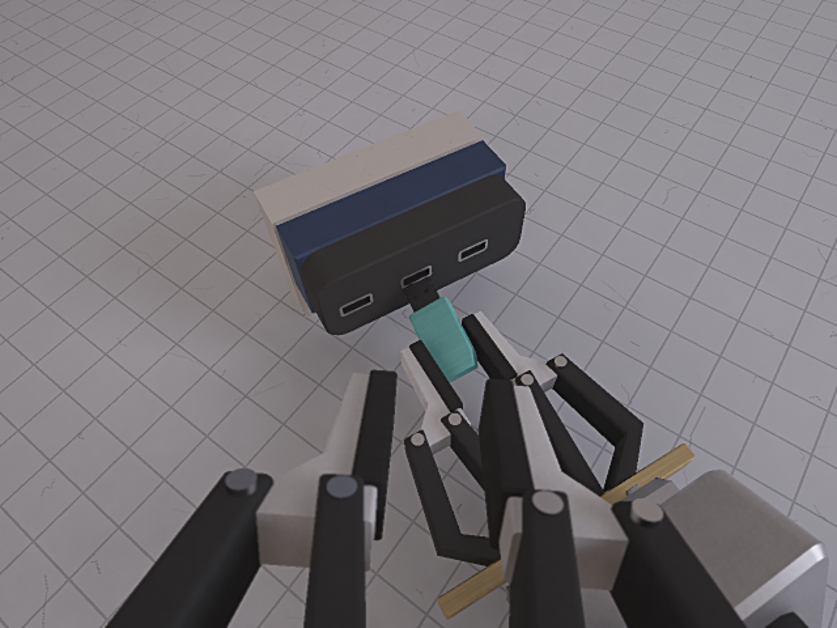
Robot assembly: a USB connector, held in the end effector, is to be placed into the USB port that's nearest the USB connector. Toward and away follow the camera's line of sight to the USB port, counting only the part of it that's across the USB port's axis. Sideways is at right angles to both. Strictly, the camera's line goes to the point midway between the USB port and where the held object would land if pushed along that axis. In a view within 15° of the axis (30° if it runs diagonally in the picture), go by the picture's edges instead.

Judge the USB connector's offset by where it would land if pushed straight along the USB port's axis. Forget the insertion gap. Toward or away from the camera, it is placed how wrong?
Too far away from the camera

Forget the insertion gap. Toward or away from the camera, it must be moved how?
Toward the camera

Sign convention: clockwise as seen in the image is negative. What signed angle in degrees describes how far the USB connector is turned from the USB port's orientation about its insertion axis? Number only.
23

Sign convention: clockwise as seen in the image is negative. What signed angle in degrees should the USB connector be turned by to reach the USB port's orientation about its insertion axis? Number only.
-23

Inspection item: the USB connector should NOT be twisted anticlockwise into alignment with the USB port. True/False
True

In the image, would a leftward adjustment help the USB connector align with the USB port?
No

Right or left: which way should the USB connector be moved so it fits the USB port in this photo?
right

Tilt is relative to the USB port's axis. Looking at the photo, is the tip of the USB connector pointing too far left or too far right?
It's pointing too far right.

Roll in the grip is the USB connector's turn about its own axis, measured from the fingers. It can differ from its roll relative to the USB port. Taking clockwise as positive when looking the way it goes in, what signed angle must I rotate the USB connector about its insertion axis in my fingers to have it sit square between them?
23°

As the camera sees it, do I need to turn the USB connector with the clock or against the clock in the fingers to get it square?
with

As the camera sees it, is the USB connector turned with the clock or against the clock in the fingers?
against

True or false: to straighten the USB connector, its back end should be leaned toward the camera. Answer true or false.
true

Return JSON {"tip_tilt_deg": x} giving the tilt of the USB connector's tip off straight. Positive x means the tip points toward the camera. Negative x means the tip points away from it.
{"tip_tilt_deg": 7}

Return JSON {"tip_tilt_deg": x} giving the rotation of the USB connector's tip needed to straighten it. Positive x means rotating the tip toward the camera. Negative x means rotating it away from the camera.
{"tip_tilt_deg": -7}
